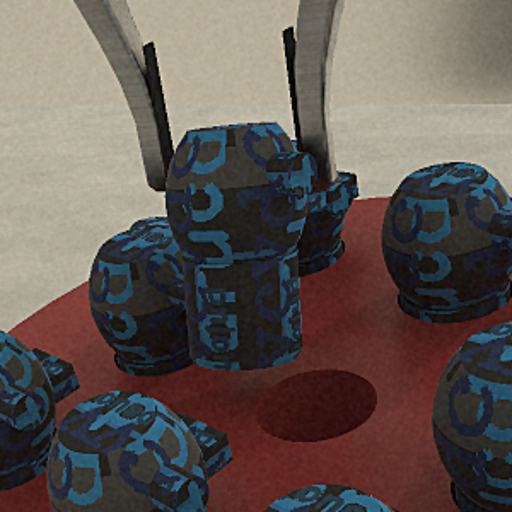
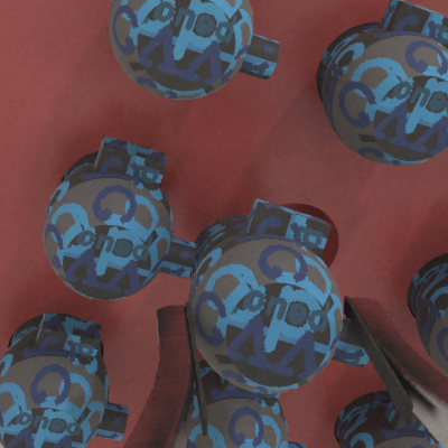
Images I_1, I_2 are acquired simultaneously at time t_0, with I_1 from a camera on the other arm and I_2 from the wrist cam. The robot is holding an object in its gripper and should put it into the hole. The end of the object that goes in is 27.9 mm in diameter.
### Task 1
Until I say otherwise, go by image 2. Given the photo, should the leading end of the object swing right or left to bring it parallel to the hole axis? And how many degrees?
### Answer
5 degrees right

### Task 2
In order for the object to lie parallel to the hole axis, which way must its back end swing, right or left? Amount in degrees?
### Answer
5 degrees left

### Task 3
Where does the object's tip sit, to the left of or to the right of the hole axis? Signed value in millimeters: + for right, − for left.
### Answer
-16

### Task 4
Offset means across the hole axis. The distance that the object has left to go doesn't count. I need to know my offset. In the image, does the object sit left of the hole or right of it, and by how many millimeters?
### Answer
Left of it, 16 mm
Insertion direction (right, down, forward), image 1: [0.26, 0.81, 0.52]
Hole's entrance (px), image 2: (290, 246)
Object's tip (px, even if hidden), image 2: (238, 262)
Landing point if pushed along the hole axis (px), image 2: (232, 241)
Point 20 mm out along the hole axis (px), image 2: (307, 286)

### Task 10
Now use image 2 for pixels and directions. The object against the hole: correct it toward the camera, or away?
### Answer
away

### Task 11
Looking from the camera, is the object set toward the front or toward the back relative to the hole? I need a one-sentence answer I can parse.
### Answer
It is set toward the front.
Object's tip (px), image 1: (245, 355)
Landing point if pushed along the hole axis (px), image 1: (254, 391)
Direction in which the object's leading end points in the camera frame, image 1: [0.10, 0.96, 0.28]
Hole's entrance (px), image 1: (315, 404)

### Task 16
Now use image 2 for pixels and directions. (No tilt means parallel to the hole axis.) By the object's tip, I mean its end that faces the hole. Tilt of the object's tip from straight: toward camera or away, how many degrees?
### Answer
Away, 18°

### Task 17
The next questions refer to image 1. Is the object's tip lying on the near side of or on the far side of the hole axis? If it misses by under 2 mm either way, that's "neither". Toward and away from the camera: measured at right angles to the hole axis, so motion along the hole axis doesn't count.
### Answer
Far side

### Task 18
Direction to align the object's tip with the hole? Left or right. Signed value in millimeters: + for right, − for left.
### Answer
14

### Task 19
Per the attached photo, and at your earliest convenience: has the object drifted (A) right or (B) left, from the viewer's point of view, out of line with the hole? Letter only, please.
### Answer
B

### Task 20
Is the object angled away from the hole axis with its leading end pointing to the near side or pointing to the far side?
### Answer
Near side

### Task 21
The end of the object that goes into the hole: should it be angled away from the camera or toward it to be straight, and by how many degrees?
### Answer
Away from the camera, 17°
